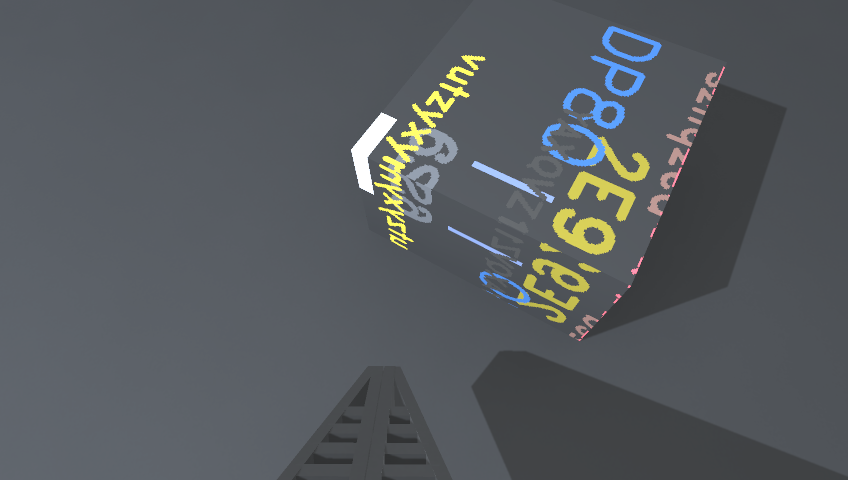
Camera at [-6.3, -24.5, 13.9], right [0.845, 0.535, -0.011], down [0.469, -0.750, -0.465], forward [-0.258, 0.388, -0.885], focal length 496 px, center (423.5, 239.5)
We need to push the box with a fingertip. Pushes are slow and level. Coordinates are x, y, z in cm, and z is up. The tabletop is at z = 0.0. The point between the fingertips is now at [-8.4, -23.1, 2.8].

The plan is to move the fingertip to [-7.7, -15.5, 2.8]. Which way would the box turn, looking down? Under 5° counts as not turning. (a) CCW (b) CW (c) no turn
a

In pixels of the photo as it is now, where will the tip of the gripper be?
[559, 160]

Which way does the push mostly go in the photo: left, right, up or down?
up

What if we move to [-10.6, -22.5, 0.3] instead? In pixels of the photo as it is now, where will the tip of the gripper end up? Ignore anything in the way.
[338, 342]

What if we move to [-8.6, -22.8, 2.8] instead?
[385, 369]

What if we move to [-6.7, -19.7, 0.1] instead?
[507, 333]

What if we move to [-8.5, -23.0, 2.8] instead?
[381, 380]

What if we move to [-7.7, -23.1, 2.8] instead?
[409, 402]
